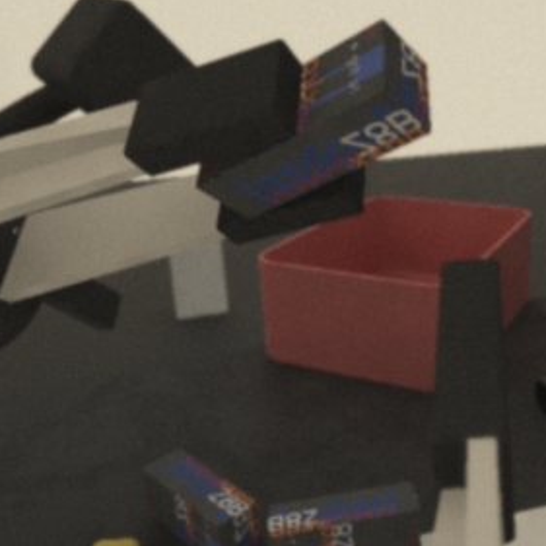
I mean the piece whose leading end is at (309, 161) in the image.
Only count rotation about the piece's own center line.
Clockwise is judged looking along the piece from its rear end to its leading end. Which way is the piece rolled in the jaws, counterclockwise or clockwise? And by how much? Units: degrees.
clockwise, 12.8°
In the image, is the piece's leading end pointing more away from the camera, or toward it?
toward
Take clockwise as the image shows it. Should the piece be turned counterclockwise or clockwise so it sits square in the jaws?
clockwise
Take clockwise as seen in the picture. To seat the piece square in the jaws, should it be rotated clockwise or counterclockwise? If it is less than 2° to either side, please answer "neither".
clockwise
